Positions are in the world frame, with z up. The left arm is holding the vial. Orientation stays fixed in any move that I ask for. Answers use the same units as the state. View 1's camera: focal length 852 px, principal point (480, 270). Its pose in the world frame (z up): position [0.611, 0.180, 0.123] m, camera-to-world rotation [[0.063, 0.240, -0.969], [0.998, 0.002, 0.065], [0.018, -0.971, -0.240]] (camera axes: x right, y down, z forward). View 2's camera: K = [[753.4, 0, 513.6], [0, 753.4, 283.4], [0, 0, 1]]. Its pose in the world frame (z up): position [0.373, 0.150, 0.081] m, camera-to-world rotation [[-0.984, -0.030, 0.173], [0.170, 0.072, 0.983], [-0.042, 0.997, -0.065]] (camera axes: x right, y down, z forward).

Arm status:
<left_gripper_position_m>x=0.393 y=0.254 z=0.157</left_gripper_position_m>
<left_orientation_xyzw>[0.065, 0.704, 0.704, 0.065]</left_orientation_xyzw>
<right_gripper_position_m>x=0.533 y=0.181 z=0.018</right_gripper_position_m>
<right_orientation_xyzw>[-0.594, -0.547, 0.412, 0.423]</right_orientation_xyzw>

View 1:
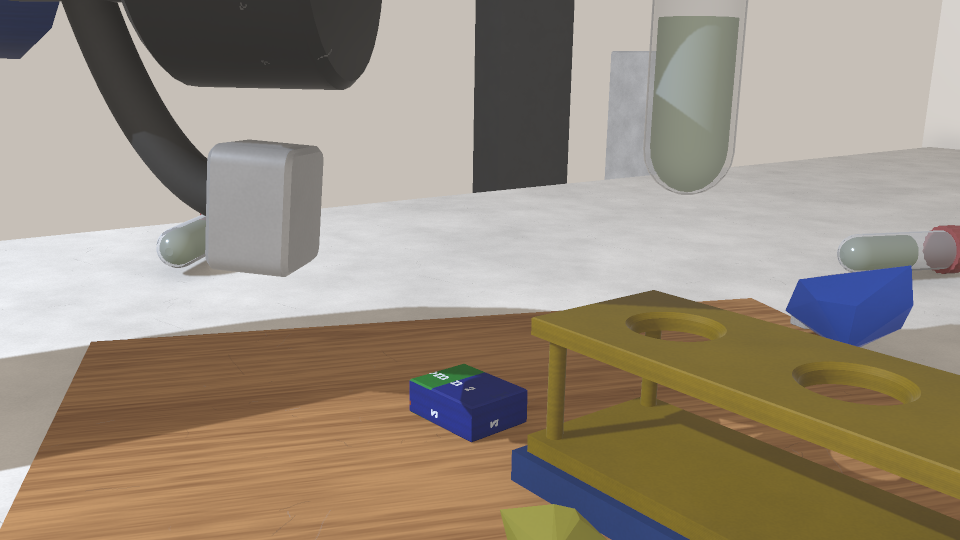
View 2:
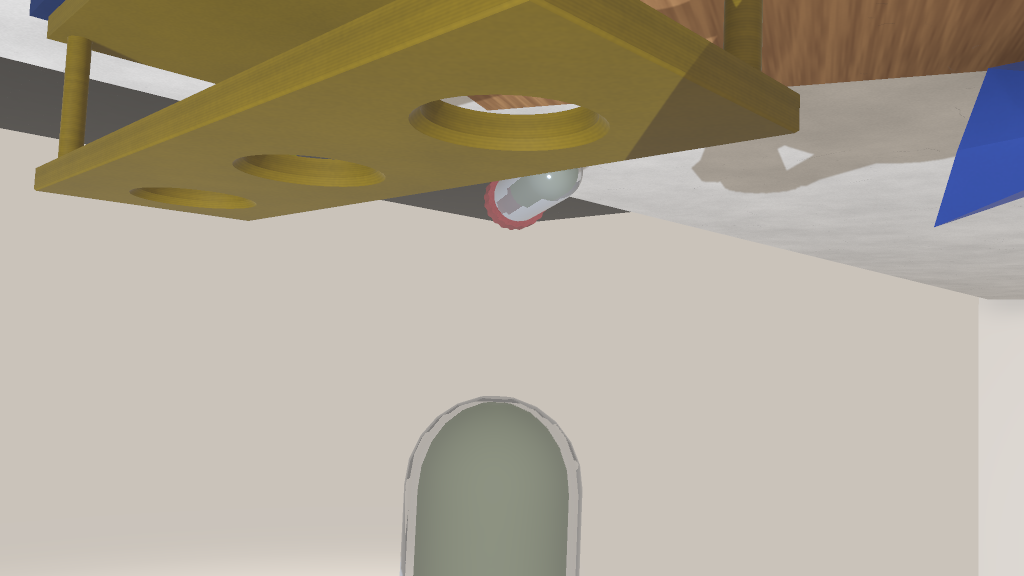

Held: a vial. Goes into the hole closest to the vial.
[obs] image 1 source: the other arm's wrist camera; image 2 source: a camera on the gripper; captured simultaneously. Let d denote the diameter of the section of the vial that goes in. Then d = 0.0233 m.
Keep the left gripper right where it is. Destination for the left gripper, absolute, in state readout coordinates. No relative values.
x=0.393 y=0.254 z=0.157
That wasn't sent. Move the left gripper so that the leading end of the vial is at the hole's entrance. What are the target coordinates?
x=0.393 y=0.254 z=0.120
